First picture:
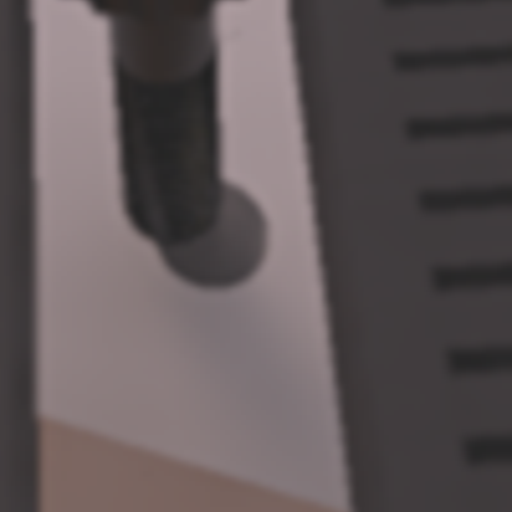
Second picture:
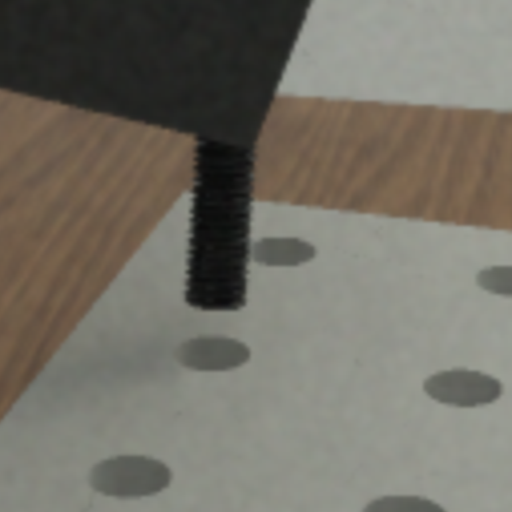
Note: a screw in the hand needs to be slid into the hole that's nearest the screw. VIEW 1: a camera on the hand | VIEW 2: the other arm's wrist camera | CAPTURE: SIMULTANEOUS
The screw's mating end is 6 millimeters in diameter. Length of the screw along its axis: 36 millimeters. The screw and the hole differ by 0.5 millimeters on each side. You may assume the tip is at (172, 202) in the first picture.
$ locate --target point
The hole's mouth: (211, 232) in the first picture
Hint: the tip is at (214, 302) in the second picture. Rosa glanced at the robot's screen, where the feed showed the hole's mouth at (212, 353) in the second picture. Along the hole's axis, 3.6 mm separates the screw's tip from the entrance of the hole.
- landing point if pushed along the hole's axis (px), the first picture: (163, 227)

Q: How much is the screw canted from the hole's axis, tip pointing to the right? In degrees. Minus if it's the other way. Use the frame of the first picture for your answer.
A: +11

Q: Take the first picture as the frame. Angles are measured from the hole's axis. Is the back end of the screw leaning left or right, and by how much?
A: Left, 11°
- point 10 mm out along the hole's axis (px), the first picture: (240, 160)
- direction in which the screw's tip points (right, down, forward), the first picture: [0.02, 0.66, 0.75]
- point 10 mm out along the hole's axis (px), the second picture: (212, 251)
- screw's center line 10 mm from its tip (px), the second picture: (222, 195)
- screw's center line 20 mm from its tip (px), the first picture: (163, 22)
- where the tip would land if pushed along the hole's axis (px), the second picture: (214, 339)
